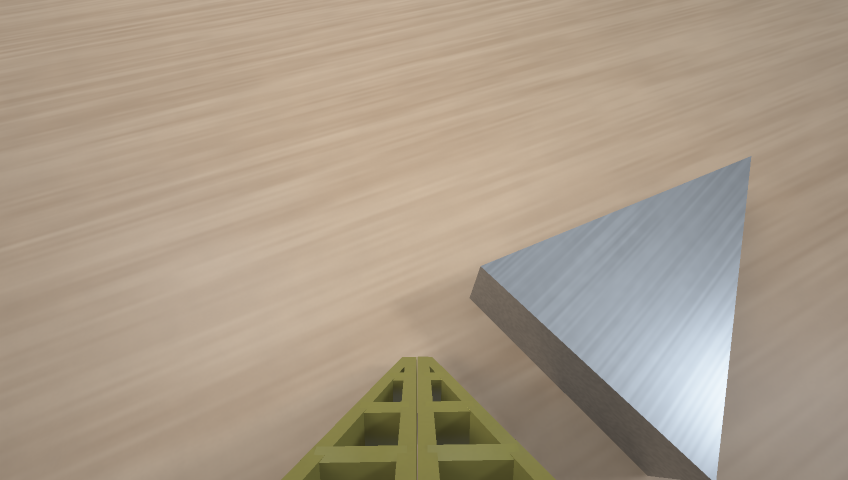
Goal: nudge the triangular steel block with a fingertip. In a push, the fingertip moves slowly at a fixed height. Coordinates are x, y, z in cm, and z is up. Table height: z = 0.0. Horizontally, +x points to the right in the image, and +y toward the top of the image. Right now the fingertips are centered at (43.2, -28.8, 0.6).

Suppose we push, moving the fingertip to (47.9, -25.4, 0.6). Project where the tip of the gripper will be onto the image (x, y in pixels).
(562, 257)

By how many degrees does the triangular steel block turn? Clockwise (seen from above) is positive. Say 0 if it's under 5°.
20

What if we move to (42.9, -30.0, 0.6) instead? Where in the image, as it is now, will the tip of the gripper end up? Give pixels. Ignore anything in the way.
(406, 411)

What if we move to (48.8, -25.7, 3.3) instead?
(635, 216)

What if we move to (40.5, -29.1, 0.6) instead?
(316, 374)

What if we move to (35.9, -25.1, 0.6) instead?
(197, 246)
